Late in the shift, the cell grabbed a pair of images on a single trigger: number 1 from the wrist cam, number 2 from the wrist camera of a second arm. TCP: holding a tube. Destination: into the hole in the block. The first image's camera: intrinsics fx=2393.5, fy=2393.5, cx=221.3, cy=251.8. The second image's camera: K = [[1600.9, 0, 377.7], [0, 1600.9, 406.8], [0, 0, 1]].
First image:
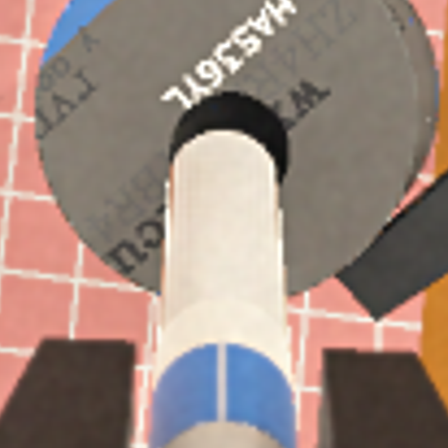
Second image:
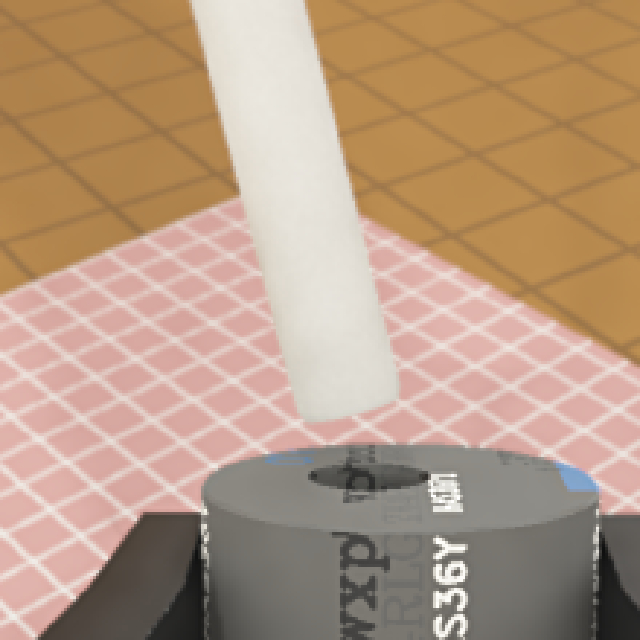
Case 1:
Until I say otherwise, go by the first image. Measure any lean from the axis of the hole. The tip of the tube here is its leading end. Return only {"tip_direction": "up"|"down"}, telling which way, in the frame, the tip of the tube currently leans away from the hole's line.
{"tip_direction": "up"}
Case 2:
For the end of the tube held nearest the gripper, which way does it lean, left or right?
right
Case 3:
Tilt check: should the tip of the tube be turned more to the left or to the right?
right
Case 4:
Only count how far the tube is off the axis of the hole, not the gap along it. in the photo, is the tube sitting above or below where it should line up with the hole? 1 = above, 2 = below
2
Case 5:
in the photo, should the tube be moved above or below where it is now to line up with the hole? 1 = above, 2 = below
1
